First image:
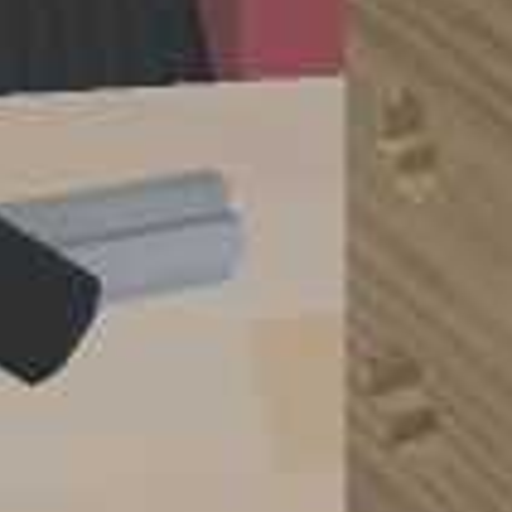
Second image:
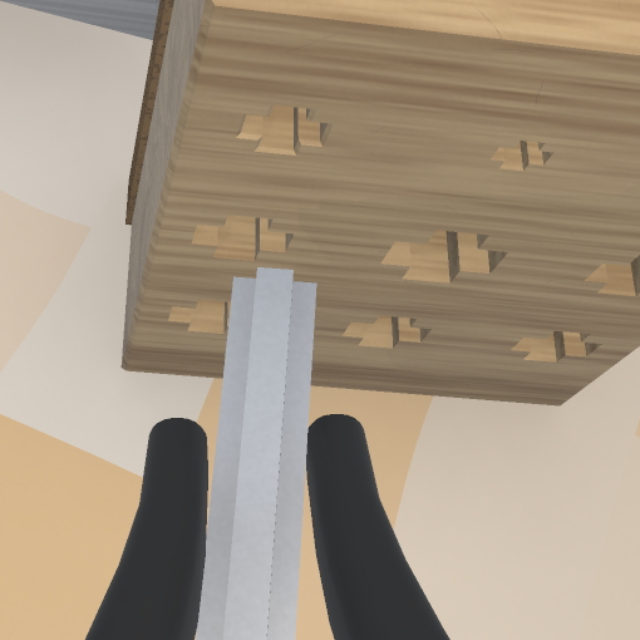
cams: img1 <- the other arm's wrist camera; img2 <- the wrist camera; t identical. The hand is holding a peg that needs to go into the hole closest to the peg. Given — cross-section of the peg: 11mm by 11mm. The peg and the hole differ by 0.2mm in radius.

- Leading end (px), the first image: [222, 224]
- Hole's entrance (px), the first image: [407, 142]
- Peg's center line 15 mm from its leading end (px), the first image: [85, 249]
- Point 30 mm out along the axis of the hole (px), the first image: [154, 209]
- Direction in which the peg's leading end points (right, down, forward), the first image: [0.87, -0.17, 0.46]
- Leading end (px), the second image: [274, 288]
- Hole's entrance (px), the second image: [284, 131]
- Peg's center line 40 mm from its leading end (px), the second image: [249, 595]
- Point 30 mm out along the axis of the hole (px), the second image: [283, 331]
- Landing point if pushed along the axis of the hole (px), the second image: [275, 146]
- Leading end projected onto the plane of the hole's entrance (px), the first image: [405, 175]

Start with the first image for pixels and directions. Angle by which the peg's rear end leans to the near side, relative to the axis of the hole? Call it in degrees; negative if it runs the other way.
-2

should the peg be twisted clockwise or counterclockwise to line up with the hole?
clockwise

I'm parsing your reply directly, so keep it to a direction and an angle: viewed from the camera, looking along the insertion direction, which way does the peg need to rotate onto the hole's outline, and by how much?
clockwise 11°

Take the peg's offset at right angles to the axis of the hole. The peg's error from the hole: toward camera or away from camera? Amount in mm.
Away from camera, 3 mm.

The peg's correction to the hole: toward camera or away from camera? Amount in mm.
Toward camera, 3 mm.

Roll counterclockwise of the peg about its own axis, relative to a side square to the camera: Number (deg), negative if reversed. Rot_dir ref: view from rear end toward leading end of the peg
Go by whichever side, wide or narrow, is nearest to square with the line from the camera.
-20

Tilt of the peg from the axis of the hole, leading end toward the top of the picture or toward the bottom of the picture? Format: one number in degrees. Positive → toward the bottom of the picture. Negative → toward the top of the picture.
+5

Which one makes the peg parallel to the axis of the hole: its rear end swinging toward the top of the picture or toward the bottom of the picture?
Down
